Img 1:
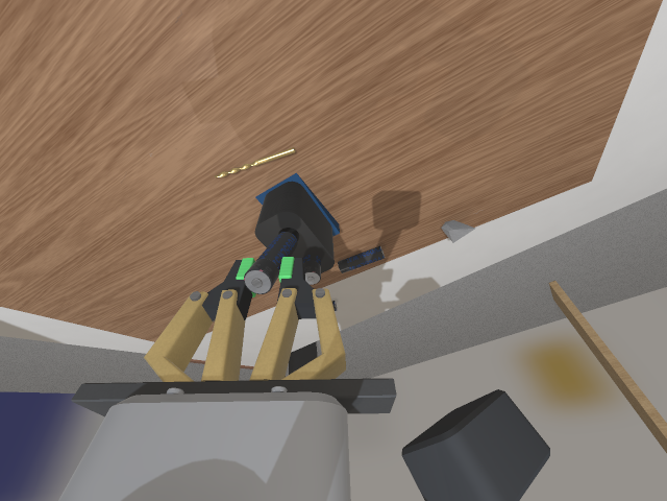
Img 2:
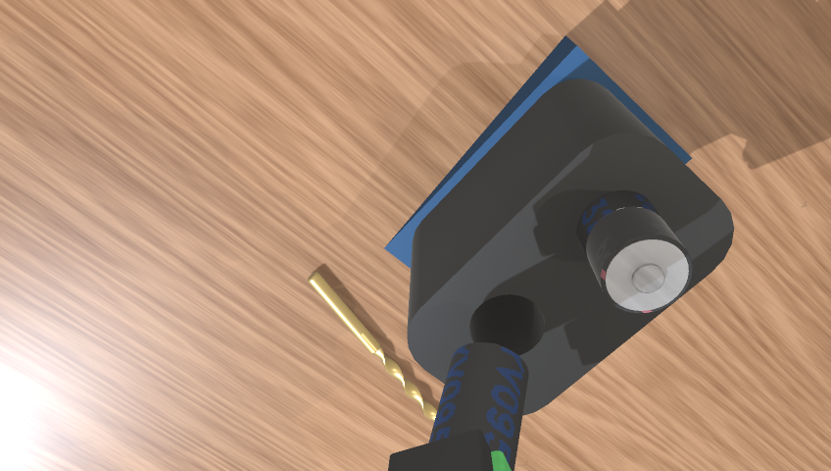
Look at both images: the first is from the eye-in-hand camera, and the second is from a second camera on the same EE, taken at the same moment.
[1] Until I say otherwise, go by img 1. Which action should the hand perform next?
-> Swing the grasped component's tail end 13° right and 15° away from the camera, pivoting on its tip. Shift the grasped component 0.8 mm right and 4.4 mm away from the camera. Then guide it straight in.
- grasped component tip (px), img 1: [286, 241]
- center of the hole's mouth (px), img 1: [288, 236]
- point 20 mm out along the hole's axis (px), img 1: [286, 255]
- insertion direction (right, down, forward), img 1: [-0.03, -0.67, 0.74]
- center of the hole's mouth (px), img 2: [507, 326]
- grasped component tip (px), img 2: [489, 367]
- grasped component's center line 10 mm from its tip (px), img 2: [480, 412]
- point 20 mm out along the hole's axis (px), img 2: [519, 393]
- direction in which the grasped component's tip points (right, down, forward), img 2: [0.25, -0.63, 0.73]
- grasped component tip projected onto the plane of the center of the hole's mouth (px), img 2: [485, 332]
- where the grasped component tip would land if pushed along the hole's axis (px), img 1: [288, 231]

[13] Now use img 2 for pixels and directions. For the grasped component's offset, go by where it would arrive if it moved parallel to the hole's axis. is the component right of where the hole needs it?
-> no

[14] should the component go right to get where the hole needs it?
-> yes
